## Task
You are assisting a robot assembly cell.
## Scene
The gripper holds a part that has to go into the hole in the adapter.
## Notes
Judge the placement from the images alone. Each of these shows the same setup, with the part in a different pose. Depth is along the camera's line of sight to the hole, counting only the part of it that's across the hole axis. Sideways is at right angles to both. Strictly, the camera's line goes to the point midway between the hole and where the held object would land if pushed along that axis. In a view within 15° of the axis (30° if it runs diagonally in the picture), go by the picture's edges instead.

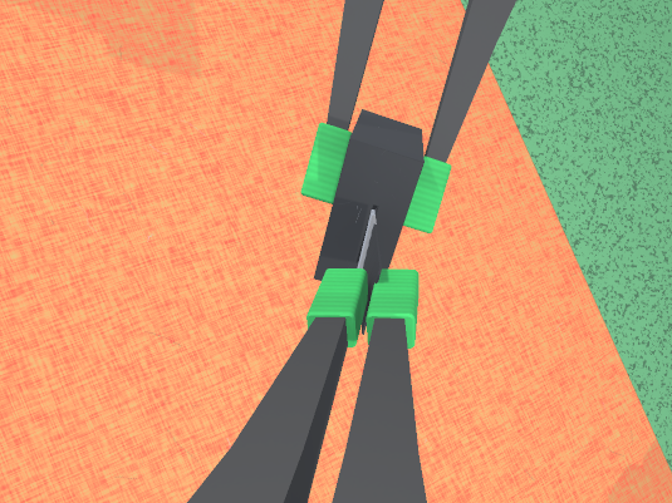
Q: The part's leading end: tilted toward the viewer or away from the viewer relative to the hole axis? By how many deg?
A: Toward, 1 degree
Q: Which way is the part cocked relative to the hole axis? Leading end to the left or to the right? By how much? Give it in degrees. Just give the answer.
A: Left, 7 degrees
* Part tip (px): (365, 239)
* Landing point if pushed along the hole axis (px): (366, 235)
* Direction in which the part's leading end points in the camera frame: [-0.13, -0.53, 0.84]
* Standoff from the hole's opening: 3 mm

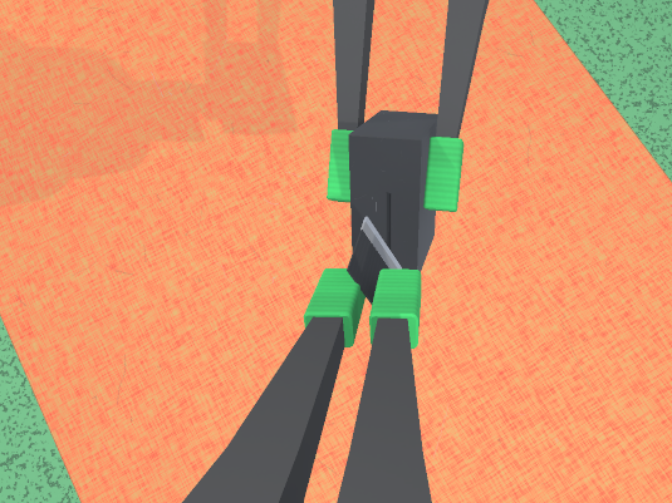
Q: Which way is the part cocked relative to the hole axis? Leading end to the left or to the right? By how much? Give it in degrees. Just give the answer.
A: Left, 7 degrees
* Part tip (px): (383, 243)
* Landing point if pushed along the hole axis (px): (390, 231)
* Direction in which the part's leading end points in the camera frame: [0.03, -0.49, 0.87]
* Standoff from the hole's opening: 9 mm

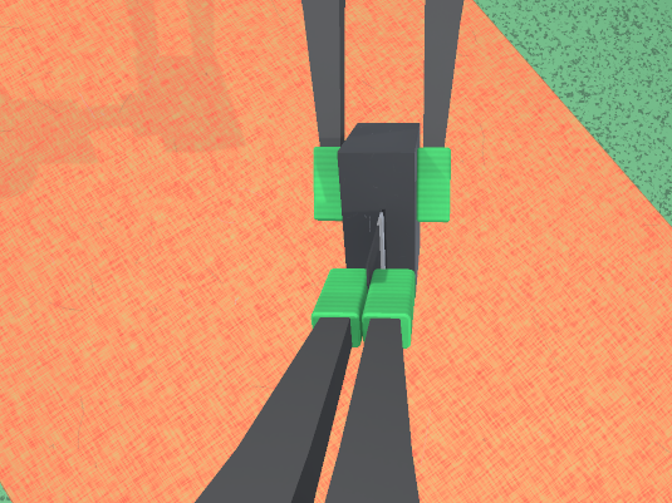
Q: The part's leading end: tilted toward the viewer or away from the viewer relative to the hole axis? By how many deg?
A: 0 degrees
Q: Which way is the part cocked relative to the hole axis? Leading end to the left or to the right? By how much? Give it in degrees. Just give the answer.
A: 0 degrees
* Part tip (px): (382, 243)
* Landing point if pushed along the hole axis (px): (383, 241)
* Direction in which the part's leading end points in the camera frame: [0.03, -0.49, 0.87]
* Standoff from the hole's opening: 2 mm

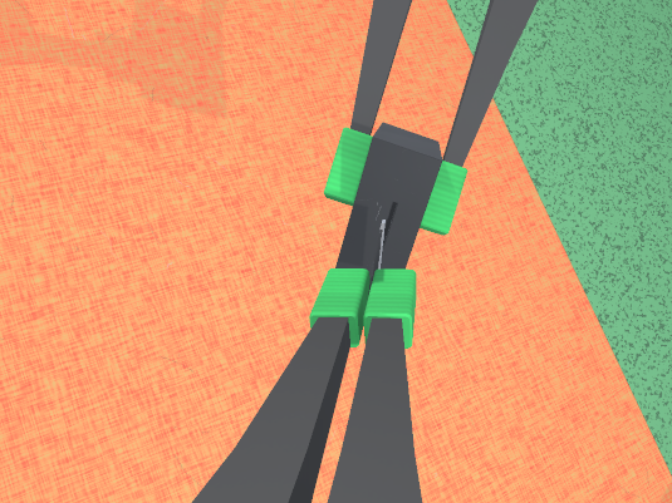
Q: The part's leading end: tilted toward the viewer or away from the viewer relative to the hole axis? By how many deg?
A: 0 degrees
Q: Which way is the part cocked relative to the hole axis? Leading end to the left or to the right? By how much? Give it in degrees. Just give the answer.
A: 0 degrees
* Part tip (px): (380, 250)
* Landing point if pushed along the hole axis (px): (382, 241)
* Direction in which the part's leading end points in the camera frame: [0.01, -0.42, 0.91]
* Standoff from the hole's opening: 9 mm

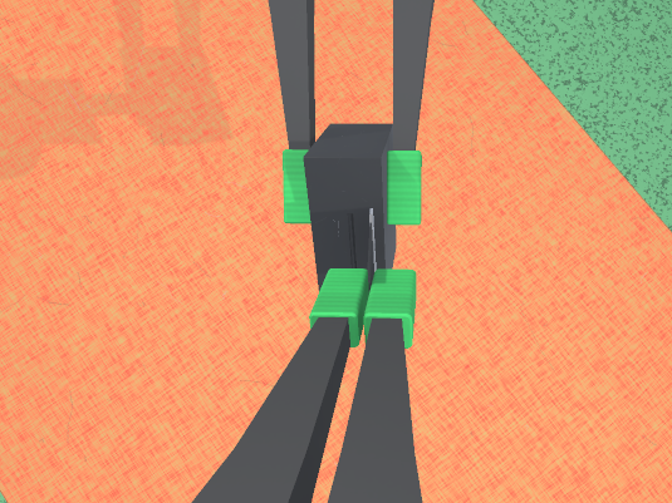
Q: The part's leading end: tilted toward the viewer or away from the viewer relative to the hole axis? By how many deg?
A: 0 degrees
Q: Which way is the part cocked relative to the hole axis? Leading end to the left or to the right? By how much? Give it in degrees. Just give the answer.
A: Left, 6 degrees
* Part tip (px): (373, 239)
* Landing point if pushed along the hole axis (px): (373, 238)
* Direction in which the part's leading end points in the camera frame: [-0.06, -0.54, 0.84]
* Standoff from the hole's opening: 0 mm
